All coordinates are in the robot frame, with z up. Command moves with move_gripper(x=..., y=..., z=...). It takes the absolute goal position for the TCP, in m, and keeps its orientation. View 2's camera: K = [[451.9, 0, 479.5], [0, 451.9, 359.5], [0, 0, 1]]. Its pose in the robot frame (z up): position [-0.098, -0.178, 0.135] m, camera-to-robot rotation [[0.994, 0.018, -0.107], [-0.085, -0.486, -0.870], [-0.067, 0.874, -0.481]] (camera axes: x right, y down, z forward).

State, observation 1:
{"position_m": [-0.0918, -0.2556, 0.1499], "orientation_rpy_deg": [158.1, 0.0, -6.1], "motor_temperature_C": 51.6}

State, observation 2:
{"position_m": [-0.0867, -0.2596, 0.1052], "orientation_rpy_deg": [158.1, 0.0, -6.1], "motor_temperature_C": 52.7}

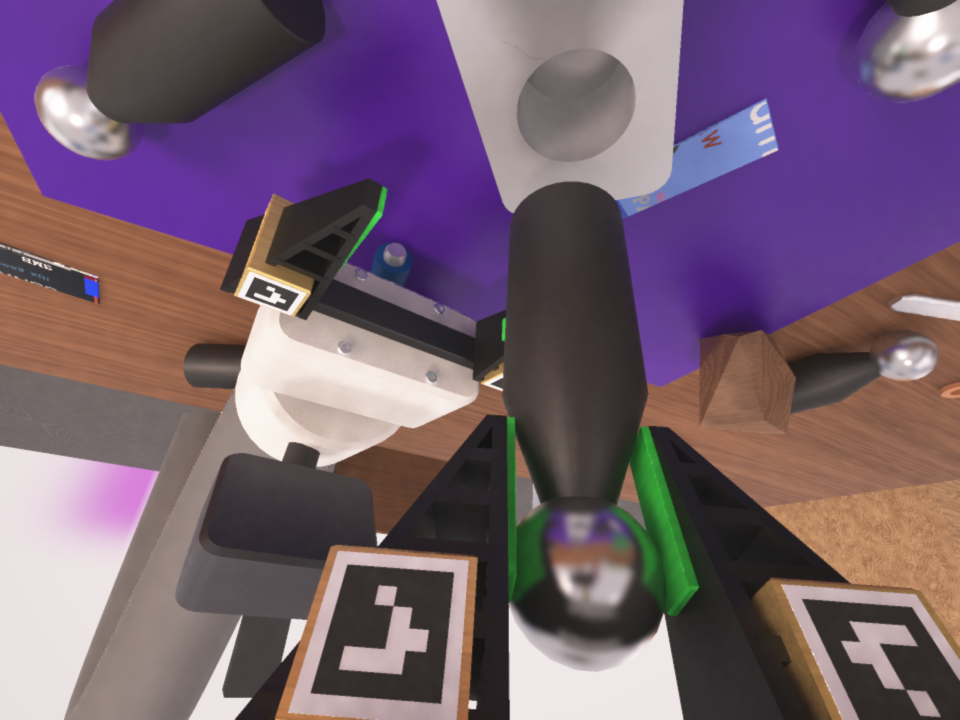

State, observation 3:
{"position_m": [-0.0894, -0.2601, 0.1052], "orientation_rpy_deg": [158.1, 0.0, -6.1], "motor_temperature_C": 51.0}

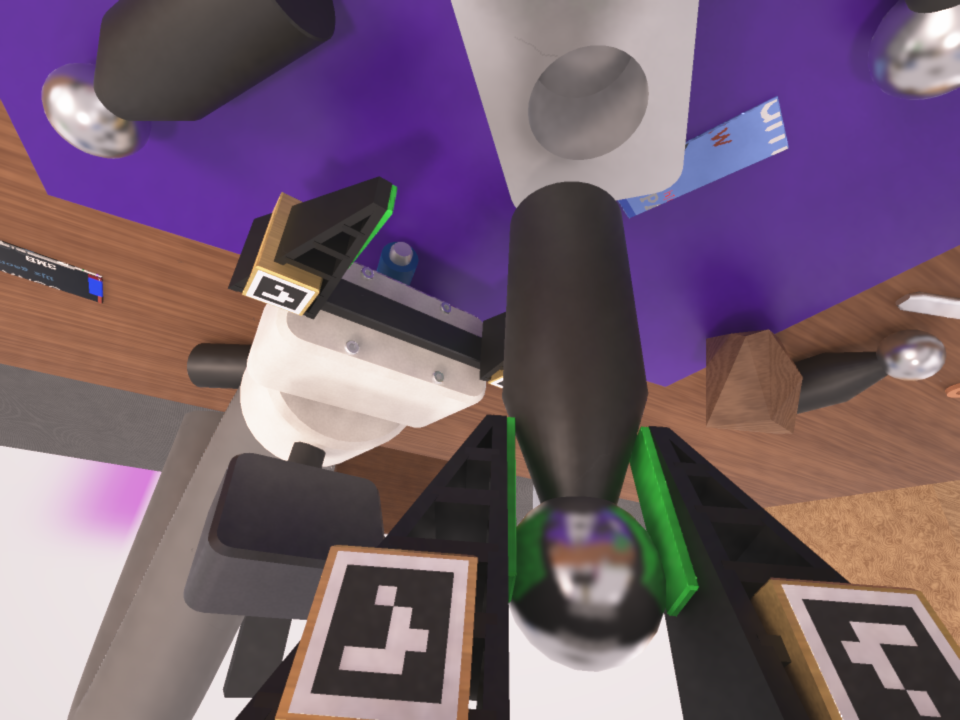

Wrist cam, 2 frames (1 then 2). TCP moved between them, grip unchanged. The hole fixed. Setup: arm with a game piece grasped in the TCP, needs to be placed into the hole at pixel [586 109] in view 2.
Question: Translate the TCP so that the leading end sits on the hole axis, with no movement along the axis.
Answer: move_gripper(x=-0.0852, y=-0.2424, z=0.1052)
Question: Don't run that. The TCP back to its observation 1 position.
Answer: move_gripper(x=-0.0918, y=-0.2556, z=0.1499)
